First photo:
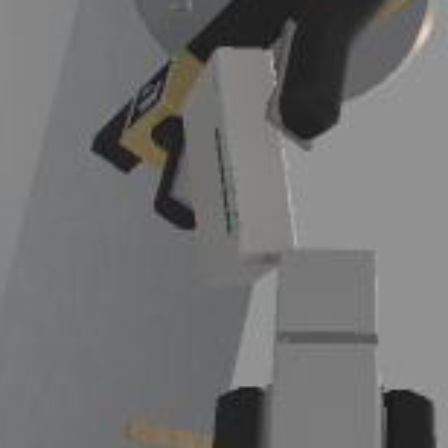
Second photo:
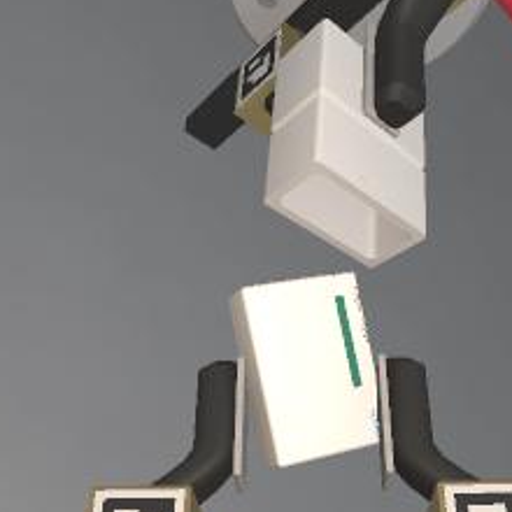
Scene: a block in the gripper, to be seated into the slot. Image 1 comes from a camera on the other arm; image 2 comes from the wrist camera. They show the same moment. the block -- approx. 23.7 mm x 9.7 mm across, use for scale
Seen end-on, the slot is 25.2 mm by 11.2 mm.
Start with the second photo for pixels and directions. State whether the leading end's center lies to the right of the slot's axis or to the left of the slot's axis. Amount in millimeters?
Left, 10 mm
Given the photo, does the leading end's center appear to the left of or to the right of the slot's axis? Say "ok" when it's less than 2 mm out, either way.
Left
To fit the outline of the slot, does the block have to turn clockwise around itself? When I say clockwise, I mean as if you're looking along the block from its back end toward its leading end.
Yes
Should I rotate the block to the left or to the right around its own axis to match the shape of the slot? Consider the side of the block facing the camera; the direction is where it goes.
Right
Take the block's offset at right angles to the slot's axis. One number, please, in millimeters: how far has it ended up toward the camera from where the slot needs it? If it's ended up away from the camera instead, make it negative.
-9 mm
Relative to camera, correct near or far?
Near
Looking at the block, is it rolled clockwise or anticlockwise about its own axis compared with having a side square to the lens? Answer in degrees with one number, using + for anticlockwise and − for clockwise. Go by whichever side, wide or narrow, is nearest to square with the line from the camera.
-24.0
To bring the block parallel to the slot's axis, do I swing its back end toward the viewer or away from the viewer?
Toward
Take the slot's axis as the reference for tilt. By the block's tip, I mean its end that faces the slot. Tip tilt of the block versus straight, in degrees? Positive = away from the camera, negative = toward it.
-25.9°
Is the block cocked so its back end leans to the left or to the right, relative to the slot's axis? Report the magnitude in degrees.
Right, 15.2°
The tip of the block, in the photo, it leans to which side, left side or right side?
left
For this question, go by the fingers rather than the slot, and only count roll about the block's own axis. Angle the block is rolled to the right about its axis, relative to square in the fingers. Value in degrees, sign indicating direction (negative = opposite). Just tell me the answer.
23.9
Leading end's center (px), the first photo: (248, 271)
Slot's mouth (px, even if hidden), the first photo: (326, 308)
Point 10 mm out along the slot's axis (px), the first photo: (327, 260)
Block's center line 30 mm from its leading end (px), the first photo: (226, 98)
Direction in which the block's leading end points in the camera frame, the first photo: [0.13, 0.99, -0.02]
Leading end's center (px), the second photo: (290, 283)
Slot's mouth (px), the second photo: (346, 219)
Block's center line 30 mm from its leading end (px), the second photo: (322, 435)
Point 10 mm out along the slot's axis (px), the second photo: (345, 263)
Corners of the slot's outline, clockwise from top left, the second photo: (275, 201), (317, 171), (414, 236), (371, 260)
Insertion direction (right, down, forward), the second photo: [0.06, -0.90, 0.43]
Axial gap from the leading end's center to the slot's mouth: 9 mm
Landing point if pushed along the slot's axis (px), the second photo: (293, 247)
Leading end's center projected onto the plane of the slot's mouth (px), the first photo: (245, 311)
